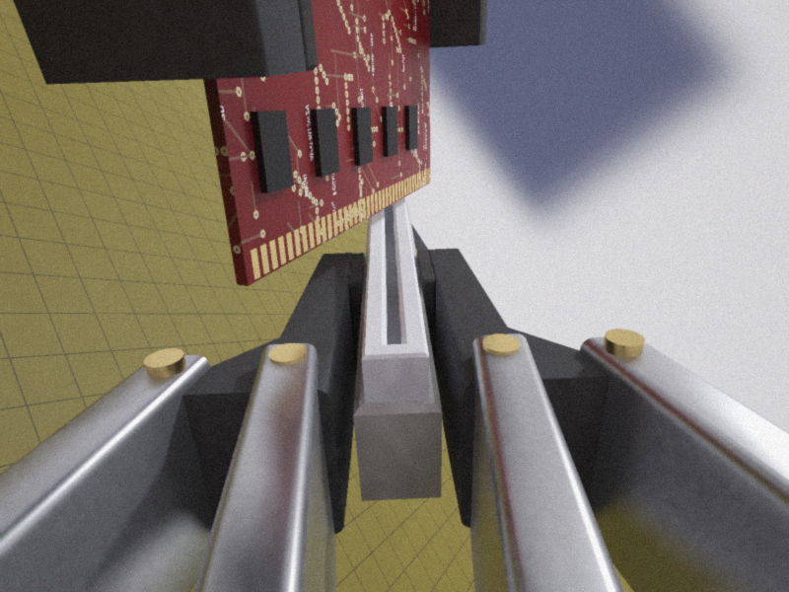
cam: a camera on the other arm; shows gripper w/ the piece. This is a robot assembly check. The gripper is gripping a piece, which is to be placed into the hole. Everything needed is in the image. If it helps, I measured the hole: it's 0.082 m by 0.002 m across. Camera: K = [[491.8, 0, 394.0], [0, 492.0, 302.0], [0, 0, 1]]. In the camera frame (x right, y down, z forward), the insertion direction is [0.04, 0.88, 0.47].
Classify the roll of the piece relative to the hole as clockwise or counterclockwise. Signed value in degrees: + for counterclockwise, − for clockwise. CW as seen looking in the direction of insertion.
-20
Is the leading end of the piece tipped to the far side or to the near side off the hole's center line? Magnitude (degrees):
Near side, 6 degrees
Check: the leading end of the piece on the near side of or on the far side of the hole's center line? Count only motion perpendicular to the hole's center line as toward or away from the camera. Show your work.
Leading end at [370, 215], hole at [389, 230]
Gap along the axis ≈ 4.4 mm
Pushed straight in, it lands at [371, 237]
Its miss has a component of 5.3 px to the near side
Scale that way ≈ 1.76 px/mm
Offset = 5.3 / 1.76 = 3.0 mm
Final answer: Near side
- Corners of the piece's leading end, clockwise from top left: [246, 280], [422, 184], [428, 184], [257, 281]
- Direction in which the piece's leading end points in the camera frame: [0.04, 0.93, 0.37]
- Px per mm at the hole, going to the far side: 1.7
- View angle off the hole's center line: 70 degrees
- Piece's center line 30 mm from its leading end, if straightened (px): [359, 35]
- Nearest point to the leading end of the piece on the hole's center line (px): [388, 209]
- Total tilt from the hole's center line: 6 degrees
